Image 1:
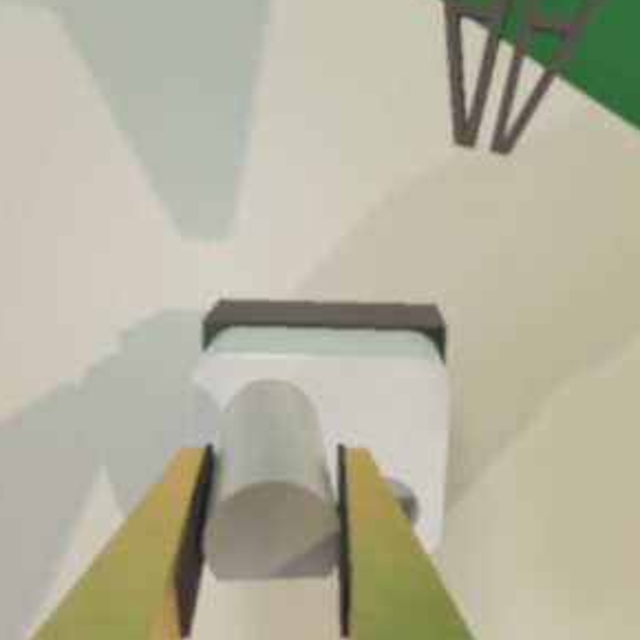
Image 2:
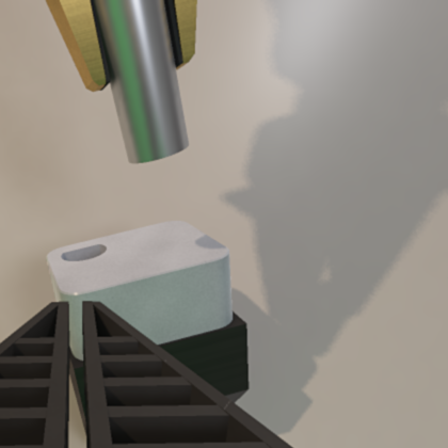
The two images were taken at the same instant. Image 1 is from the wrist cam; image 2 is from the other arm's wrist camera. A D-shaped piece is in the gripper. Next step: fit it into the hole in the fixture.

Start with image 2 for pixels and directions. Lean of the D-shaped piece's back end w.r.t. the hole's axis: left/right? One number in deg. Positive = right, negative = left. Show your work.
Tip at [158, 152]
30 mm back along its center line: [136, 49]
If it were straight, that would be at [146, 46]
The difference has a component of 10.6 px left
At about 3.52 px/mm, that's 10.6 / 3.52 = 3.0 mm
Its back end leans asin(3.0 / 30) = 6° that way, so its tip points right
Answer: -6
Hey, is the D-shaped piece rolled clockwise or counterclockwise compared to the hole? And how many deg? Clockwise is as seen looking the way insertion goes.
counterclockwise, 1°
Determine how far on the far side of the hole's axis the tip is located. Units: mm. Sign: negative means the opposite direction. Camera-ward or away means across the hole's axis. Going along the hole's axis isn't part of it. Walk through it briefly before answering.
Image 2: tip at [158, 152], hole at [83, 252]
Image 1: tip at [270, 425], hole at [381, 511]
Let g be the gap along the axis, d the offset away from image 2's camera, and s the offset to the right in image 2
s ≈ 32.2 mm
In image 2 it looks 26.2 mm out along the axis: 0.95 g + 0.32 d - 0.03 s = 26.2
In image 1 it looks -18.1 mm out along the axis: 0.45 g + 0.85 d - 0.28 s = -18.1
Solving: g = 39.2 mm, d = -31.4 mm
Answer: -31.4
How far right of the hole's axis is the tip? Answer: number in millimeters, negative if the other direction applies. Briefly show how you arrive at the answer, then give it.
Tip at [158, 152], hole at [83, 252]
Gap along the axis ≈ 39.5 mm
Pushed straight in, it lands at [170, 266]
Its miss has a component of 82.9 px right
Scale that way ≈ 2.58 px/mm
Offset = 82.9 / 2.58 = 32.1 mm
Answer: 32.1
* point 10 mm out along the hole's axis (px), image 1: [382, 529]
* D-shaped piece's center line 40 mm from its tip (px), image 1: [272, 517]
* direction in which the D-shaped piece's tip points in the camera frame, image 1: [-0.07, -0.29, 0.96]
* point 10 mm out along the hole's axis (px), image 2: [79, 229]
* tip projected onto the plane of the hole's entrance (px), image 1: [285, 369]
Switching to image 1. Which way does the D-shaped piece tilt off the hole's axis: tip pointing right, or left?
left
